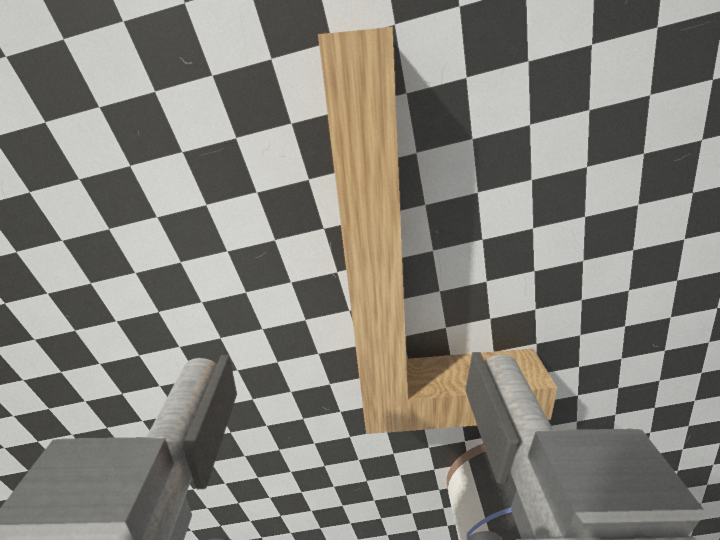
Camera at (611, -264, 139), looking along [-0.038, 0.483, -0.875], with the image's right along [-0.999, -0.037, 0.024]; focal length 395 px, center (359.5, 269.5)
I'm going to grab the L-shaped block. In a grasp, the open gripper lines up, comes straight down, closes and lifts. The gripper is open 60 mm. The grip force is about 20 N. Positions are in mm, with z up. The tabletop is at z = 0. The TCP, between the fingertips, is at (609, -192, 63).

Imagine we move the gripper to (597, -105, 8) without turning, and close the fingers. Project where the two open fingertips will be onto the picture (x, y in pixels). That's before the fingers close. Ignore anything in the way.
(307, 428) and (431, 426)

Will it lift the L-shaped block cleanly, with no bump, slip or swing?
No.
